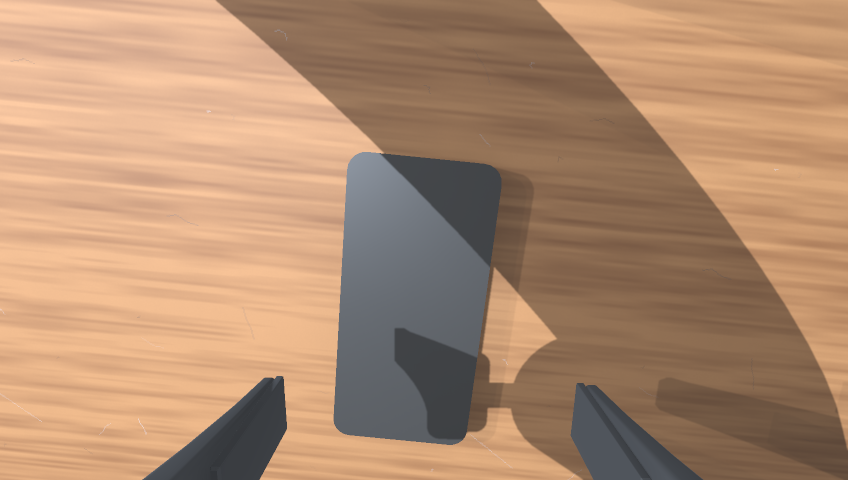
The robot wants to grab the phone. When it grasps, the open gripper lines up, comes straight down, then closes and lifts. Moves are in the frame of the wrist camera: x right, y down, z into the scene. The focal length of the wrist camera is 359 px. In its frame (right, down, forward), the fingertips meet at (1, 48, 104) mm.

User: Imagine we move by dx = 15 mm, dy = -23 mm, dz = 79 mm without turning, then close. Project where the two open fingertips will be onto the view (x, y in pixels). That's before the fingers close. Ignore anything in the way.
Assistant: (374, 287) and (537, 290)

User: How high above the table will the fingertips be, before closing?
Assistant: 1 mm

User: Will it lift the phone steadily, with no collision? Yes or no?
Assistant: No
